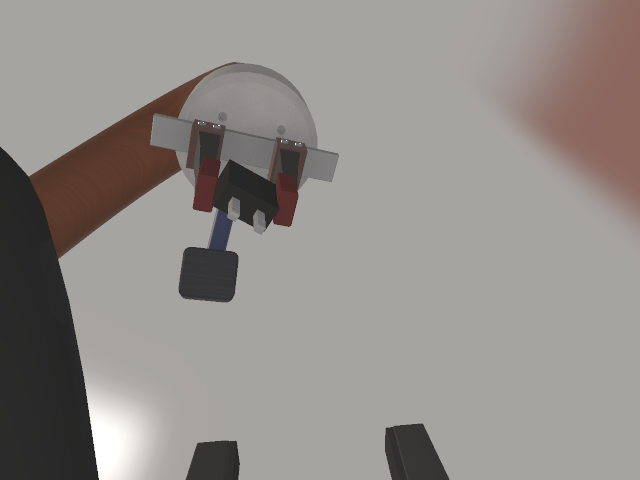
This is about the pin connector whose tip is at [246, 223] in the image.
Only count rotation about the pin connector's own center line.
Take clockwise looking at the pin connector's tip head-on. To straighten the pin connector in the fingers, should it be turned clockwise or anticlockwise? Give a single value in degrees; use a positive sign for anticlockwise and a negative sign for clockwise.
19
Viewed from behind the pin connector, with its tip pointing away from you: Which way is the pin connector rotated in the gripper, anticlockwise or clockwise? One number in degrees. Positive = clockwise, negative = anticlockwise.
-19
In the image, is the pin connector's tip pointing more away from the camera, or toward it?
toward
